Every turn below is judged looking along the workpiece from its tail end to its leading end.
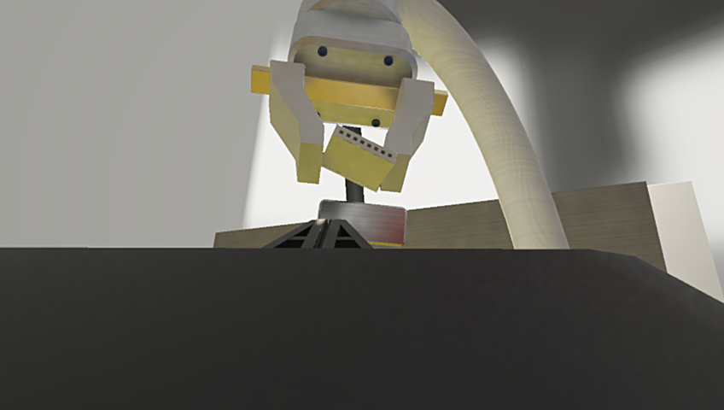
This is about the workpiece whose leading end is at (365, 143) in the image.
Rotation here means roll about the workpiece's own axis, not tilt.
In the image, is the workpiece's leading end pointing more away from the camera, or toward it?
Toward
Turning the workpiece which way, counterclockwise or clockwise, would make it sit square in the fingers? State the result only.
Clockwise
